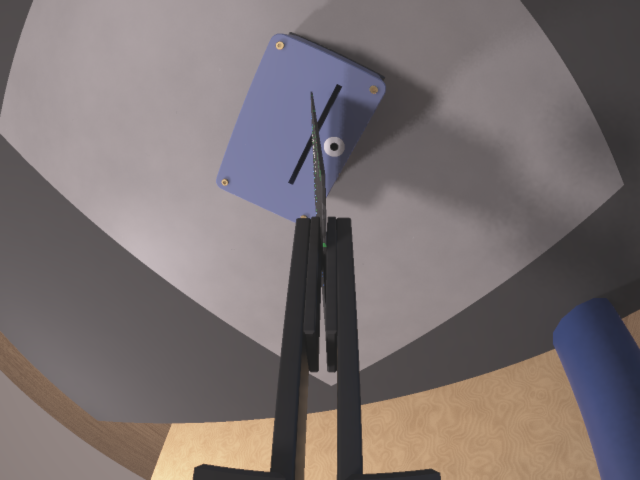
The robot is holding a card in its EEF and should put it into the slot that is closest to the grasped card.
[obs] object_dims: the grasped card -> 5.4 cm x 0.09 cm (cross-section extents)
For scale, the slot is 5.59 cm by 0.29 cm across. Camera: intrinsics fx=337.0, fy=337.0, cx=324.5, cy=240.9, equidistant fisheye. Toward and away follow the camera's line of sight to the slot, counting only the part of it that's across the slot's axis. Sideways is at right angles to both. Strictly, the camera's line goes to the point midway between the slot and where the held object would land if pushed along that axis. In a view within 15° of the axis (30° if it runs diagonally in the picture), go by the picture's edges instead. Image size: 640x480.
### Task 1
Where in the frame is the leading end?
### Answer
(313, 148)

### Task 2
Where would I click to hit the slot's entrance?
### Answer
(313, 136)

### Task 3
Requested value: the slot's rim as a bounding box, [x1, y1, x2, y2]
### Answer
[288, 83, 342, 185]

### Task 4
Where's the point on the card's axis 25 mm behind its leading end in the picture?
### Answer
(315, 171)

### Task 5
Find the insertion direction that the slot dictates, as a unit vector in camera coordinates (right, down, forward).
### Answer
[0.09, -0.54, 0.83]

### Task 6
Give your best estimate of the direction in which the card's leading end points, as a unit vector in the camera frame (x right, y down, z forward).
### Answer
[-0.06, -0.59, 0.80]

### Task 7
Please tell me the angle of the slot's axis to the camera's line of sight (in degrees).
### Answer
17

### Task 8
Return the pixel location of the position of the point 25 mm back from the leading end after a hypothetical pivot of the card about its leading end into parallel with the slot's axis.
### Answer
(305, 167)

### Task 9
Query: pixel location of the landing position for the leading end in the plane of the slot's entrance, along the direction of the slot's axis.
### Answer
(315, 143)

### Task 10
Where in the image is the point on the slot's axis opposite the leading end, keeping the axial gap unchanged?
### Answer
(311, 141)

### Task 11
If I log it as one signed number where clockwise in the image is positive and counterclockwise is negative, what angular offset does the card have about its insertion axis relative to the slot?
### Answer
-27°

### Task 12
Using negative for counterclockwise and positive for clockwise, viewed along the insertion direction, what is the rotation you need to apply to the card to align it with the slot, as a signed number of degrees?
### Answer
+27°

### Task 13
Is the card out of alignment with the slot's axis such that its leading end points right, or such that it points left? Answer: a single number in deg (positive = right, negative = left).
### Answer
-10

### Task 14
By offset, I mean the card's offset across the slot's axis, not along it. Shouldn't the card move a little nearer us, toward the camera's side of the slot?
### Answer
Yes

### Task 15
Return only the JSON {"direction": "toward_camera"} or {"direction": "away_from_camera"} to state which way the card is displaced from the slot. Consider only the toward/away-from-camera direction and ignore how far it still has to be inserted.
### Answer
{"direction": "away_from_camera"}
